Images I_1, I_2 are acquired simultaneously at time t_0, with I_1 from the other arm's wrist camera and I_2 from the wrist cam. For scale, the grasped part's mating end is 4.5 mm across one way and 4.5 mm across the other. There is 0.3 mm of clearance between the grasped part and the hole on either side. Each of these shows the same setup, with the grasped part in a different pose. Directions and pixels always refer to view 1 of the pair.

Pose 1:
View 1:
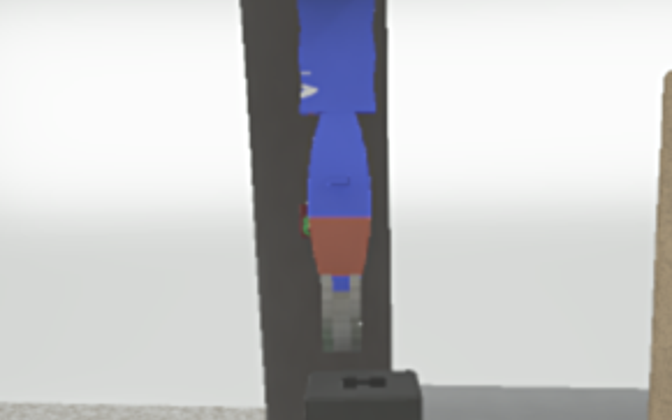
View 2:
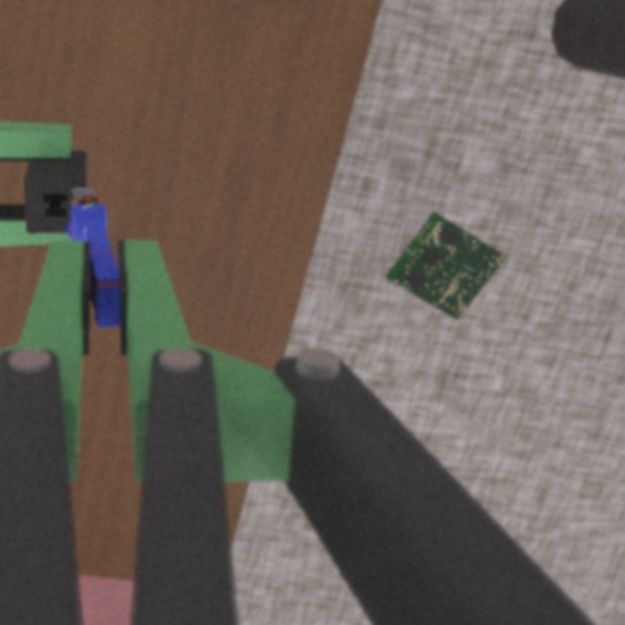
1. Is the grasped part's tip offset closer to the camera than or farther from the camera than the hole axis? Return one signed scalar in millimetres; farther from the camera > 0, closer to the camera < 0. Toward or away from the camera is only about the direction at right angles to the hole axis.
+6
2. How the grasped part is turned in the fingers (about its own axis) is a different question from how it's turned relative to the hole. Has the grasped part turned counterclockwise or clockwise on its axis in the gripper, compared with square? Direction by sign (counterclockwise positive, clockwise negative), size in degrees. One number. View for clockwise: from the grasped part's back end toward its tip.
0
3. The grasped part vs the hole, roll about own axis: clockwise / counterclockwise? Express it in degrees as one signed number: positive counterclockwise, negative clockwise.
0
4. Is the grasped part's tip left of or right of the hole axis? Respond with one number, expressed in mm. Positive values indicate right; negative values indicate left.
-2
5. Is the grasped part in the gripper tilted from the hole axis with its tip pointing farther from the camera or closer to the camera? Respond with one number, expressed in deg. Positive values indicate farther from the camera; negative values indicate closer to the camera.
-6
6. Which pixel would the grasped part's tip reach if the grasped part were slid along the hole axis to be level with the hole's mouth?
[342, 371]

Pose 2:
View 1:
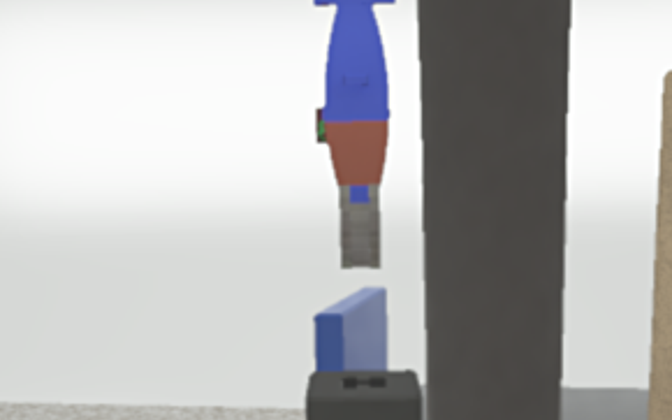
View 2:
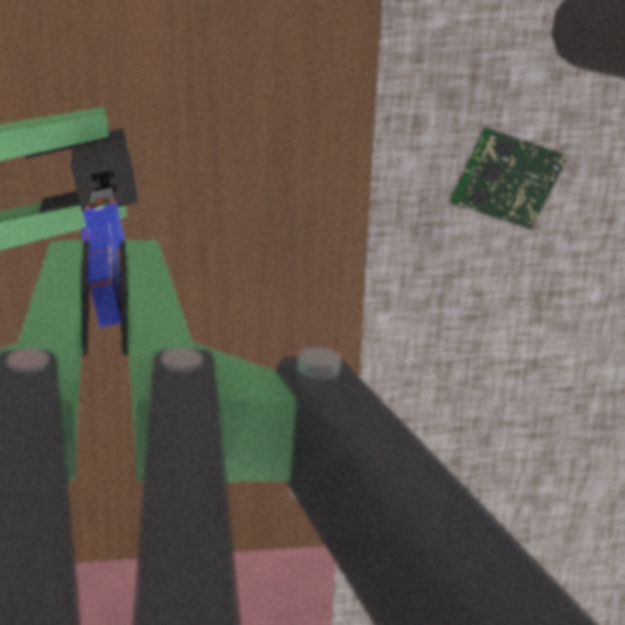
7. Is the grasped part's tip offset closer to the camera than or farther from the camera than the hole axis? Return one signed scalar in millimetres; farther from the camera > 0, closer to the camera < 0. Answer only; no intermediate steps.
0
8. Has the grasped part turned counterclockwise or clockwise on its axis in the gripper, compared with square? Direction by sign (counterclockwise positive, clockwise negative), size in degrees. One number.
+12
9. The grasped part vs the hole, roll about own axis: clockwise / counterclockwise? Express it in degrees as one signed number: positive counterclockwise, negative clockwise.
0
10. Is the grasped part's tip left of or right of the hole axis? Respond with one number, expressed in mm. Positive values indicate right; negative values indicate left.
0
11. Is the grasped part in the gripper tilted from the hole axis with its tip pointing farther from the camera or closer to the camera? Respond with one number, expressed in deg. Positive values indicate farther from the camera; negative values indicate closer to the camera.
0
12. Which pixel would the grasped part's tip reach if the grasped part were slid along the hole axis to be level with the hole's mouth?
[363, 382]

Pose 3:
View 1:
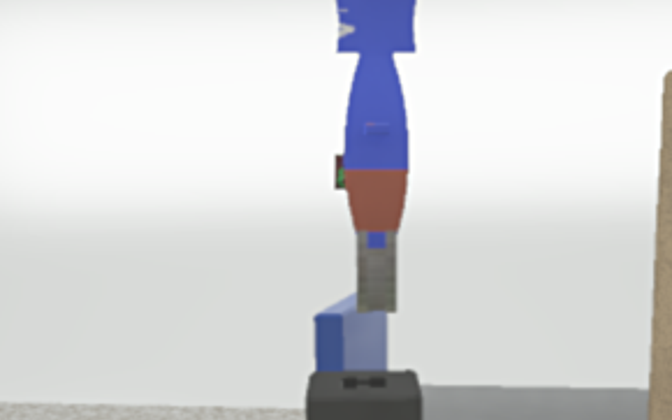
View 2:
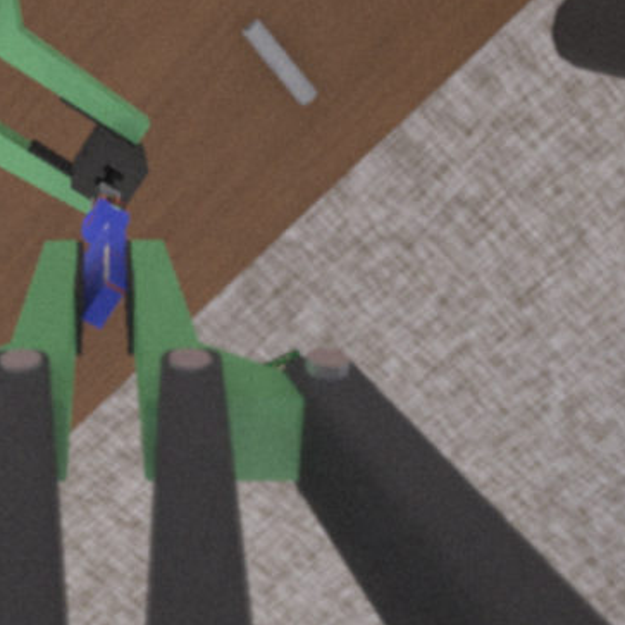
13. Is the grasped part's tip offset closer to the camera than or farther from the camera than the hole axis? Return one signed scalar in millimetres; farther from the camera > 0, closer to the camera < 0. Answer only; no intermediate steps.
0
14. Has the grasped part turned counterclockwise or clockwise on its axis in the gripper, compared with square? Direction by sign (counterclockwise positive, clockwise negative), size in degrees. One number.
-31
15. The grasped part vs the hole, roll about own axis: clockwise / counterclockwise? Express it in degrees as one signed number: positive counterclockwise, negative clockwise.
+2
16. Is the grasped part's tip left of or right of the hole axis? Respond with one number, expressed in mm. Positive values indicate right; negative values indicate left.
+2
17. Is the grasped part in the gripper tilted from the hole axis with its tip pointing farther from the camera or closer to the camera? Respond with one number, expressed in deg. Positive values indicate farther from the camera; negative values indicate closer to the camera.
0
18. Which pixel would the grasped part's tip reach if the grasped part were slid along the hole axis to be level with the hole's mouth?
[376, 382]
